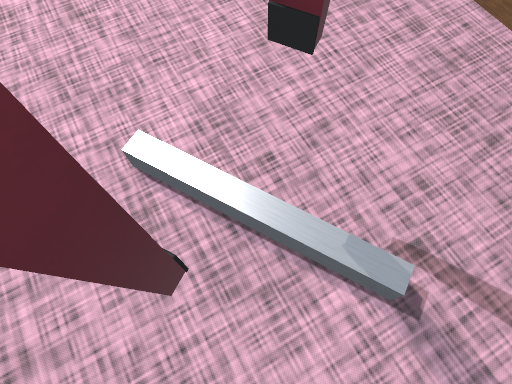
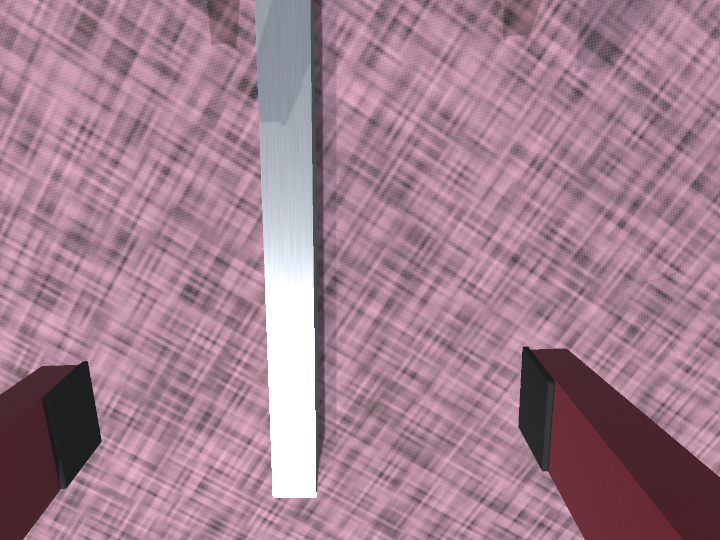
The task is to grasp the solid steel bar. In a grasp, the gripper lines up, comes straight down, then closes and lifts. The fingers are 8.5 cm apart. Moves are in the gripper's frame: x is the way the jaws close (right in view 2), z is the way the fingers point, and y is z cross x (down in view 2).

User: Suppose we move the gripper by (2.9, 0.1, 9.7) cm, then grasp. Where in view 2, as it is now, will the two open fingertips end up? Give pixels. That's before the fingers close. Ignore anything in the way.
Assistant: (291, 272) and (521, 264)

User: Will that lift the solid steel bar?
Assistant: No.
